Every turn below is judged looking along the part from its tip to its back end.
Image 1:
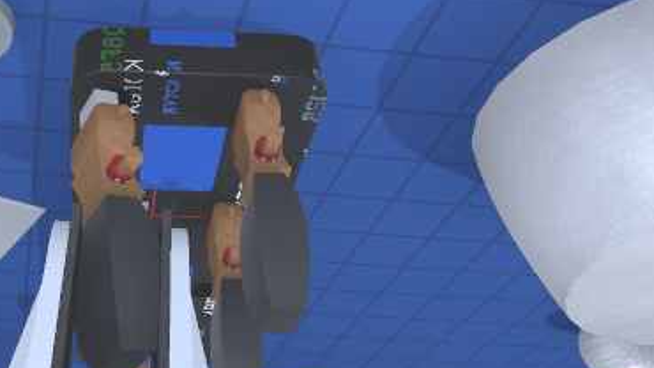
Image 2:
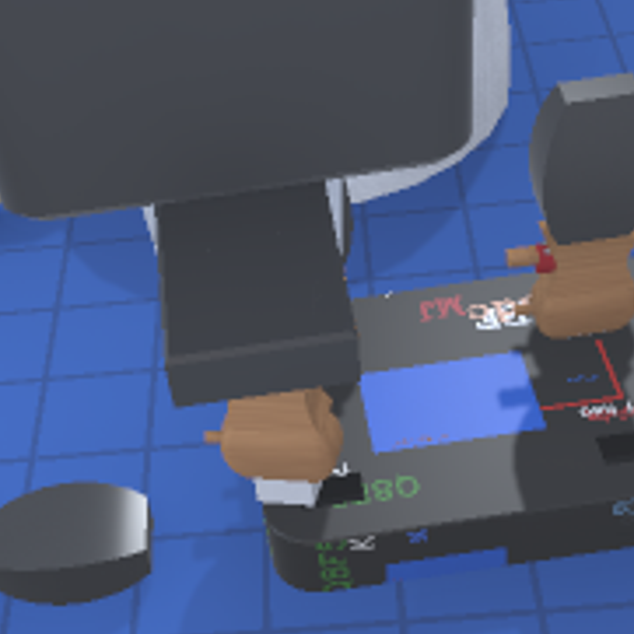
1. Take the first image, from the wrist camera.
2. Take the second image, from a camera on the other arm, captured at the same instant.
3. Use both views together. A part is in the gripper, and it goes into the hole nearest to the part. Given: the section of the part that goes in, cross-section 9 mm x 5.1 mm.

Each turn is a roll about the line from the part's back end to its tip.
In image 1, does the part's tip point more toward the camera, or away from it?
away
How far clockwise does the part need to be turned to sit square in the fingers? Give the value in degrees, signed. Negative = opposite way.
20
